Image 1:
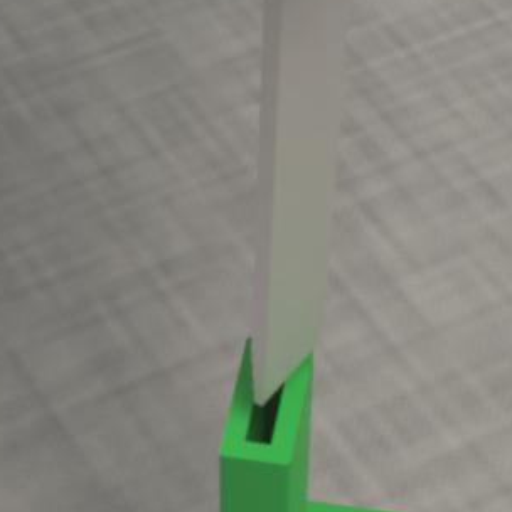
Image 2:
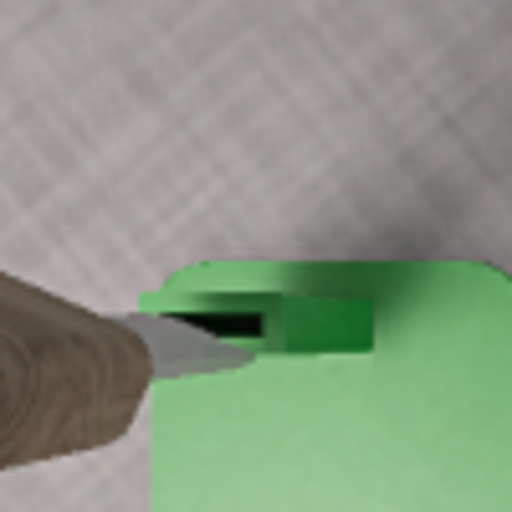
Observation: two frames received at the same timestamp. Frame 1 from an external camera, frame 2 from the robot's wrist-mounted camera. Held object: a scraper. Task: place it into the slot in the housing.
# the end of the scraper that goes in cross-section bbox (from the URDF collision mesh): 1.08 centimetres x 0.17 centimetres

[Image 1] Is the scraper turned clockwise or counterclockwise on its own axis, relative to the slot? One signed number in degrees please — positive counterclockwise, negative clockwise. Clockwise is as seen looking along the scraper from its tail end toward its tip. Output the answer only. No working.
-24
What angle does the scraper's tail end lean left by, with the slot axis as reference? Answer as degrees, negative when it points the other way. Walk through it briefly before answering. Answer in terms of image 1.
Tip at (286, 372)
30 mm back along its center line: (299, 148)
If it were straight, that would be at (293, 149)
The difference has a component of 5.7 px right
At about 11.26 px/mm, that's 5.7 / 11.26 = 0.5 mm
Its tail end leans asin(0.5 / 30) = 1° that way, so its tip points left
=> -1
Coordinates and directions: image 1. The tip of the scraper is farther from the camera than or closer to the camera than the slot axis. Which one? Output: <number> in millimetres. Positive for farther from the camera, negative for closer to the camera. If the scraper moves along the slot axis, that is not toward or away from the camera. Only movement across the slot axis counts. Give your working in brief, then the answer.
Image 1: tip at (286, 372), slot at (267, 398)
Image 2: tip at (213, 339), slot at (211, 324)
Let g be the gap along the axis, d the offset away from image 1's camera, and s the offset to the right in image 1
s ≈ 1.8 mm
In image 1 it looks 2.7 mm out along the axis: 0.65 g + 0.76 d - 0.01 s = 2.7
In image 2 it looks -0.2 mm out along the axis: 0.26 g - 0.95 d - 0.16 s = -0.2
Solving: g = 3.2 mm, d = 0.8 mm
=> 0.8
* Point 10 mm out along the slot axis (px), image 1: (269, 331)
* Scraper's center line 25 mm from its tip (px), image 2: (147, 344)
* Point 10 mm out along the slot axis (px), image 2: (186, 324)
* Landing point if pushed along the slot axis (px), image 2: (220, 339)
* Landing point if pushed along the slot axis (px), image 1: (286, 393)
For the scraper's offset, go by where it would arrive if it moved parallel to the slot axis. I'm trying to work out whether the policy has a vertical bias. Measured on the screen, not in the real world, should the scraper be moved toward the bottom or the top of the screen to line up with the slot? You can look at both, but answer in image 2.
Top
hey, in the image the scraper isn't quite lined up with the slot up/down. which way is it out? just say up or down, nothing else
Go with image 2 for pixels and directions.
down
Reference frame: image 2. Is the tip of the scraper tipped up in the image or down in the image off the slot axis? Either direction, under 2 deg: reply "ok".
ok
